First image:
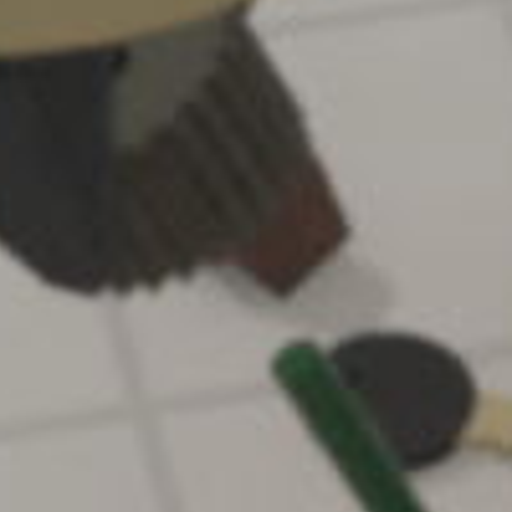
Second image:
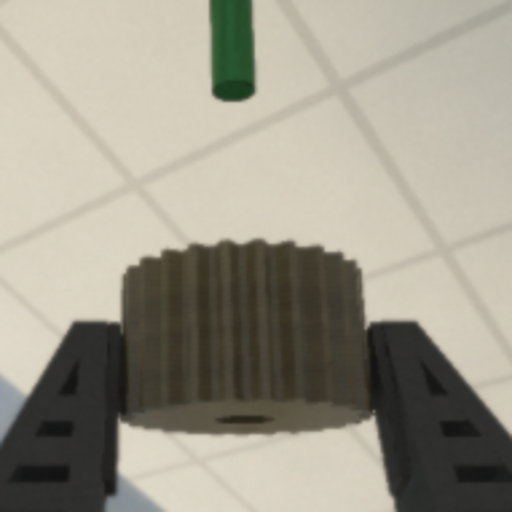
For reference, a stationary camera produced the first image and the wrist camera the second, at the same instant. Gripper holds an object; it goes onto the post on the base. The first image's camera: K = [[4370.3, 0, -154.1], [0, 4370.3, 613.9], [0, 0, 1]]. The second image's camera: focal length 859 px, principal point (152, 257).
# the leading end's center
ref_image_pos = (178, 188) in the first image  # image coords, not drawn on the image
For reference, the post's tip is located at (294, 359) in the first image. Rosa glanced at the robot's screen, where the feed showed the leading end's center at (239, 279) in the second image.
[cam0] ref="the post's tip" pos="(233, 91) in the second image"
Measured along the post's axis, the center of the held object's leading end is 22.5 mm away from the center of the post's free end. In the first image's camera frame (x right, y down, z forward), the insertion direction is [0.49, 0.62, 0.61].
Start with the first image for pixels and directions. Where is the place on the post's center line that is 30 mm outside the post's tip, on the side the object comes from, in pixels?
(142, 129)
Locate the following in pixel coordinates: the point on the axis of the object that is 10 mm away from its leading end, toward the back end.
(125, 109)
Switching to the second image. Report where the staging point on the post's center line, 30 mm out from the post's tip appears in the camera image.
(242, 347)
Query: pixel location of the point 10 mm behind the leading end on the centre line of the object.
(243, 371)
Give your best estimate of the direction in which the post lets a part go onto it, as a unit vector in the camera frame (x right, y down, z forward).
[0.00, -0.95, 0.32]
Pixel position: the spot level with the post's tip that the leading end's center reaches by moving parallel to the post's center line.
(233, 92)
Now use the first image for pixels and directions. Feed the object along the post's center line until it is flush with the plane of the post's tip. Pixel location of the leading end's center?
(291, 359)
